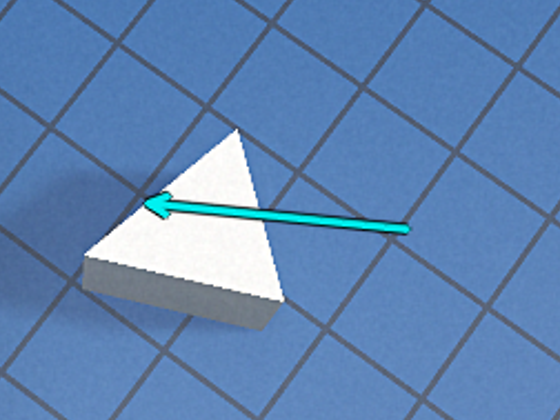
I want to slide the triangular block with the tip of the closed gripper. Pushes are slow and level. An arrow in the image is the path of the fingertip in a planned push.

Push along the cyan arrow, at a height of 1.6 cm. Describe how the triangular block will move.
It slides, and turns counterclockwise by about 50° (seen from above).
